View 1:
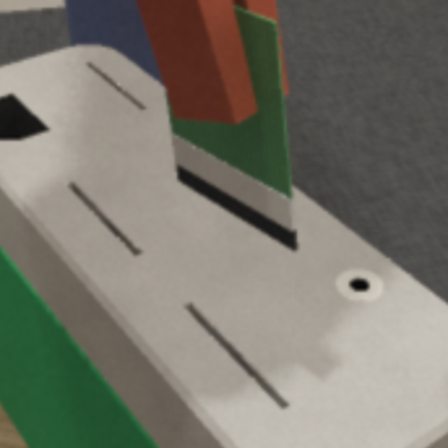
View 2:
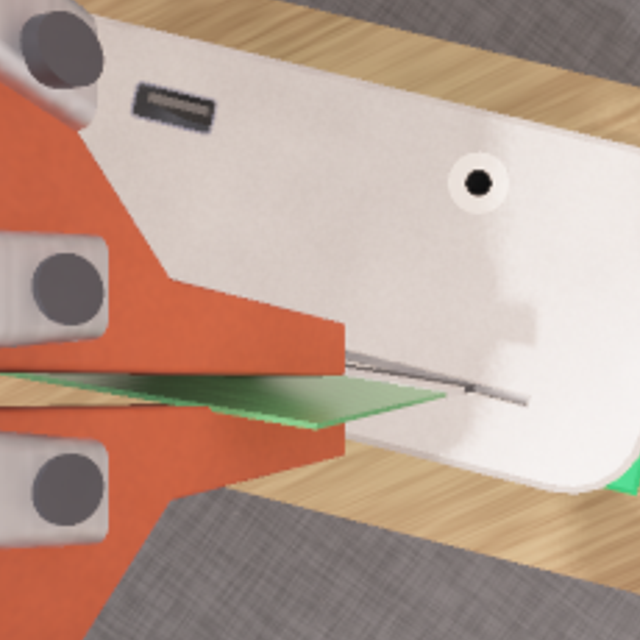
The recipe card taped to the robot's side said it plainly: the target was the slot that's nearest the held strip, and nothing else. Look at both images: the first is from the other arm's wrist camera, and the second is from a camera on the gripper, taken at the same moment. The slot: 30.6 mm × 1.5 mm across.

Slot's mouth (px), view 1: (233,352)
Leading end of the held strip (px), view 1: (234,213)
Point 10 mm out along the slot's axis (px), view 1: (234,309)
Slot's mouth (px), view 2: (431,377)
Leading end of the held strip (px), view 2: (357,368)
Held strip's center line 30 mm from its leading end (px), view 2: (211,387)
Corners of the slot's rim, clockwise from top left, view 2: (337,348), (528,396), (526,406), (334,358)
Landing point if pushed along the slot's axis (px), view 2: (422,368)
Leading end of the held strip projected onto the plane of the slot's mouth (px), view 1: (232,344)

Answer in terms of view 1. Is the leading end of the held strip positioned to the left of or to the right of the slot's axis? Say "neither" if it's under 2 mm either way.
neither

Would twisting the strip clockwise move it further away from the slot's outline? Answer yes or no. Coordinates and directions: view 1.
No

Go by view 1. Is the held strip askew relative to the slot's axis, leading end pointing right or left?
Right

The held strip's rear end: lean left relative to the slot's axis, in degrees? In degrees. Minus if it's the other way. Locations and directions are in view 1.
6

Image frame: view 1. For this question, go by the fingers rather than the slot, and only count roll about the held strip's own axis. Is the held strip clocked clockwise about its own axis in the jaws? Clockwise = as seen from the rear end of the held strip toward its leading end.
Yes

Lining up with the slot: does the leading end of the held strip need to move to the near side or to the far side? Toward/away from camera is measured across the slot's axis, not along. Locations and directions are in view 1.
Near side

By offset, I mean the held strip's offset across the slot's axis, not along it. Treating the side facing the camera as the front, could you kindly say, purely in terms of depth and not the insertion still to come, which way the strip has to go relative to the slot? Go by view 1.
Toward the front
